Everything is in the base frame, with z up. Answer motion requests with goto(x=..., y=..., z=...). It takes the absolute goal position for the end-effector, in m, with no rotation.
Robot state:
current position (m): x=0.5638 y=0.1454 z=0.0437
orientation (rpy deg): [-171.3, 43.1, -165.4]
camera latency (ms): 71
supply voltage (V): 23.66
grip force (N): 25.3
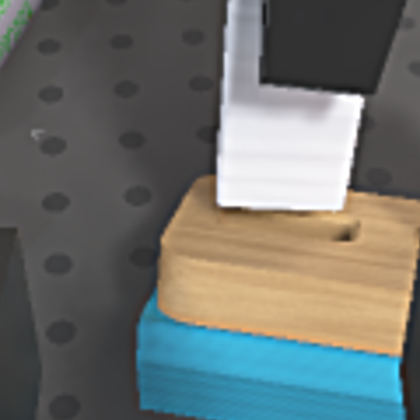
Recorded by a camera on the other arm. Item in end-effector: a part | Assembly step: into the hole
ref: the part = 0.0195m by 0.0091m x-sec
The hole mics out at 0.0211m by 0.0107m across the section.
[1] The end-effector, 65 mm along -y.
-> goto(x=0.5638, y=0.0804, z=0.0437)
